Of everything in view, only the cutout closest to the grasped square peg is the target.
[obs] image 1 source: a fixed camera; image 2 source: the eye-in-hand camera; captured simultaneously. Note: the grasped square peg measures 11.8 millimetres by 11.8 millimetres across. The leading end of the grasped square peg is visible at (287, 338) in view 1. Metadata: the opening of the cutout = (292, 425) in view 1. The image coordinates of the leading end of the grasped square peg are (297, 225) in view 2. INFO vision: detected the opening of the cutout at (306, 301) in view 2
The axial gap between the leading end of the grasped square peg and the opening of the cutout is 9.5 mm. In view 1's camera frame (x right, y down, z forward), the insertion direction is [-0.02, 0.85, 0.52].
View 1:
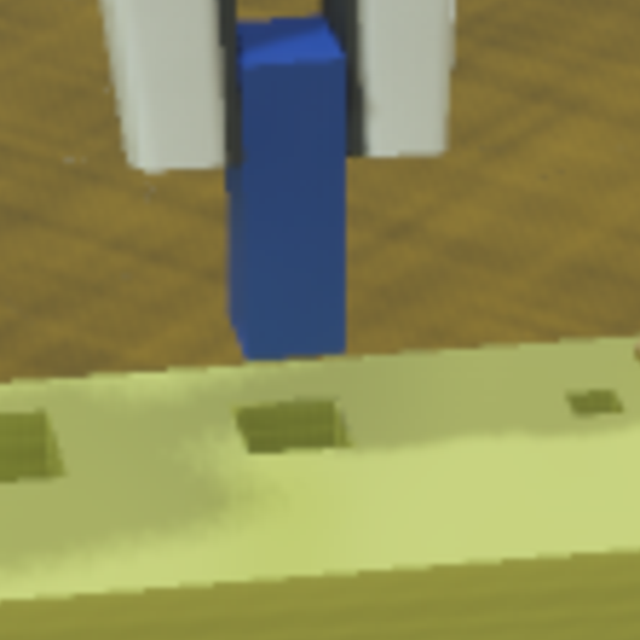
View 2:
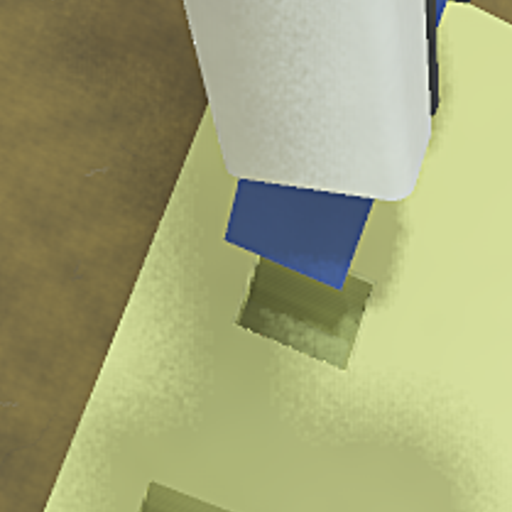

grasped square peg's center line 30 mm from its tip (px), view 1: (284, 95)
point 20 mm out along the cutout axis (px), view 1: (293, 267)
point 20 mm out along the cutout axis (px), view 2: (356, 160)
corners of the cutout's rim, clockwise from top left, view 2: (266, 235), (373, 282), (346, 368), (235, 321)
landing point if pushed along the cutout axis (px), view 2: (276, 289)
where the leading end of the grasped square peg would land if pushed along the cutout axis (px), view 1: (286, 413)

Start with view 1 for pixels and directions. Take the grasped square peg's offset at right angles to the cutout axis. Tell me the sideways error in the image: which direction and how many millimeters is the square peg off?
Left, 1 mm

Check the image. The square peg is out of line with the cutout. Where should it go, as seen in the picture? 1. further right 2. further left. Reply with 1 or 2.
1

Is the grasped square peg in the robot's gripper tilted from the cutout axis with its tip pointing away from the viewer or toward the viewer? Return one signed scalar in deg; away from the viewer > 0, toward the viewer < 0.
0

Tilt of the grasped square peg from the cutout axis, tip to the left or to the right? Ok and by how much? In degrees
right, 1 deg

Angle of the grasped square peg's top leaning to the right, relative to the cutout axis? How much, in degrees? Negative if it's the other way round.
-1

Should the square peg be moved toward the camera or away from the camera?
toward the camera
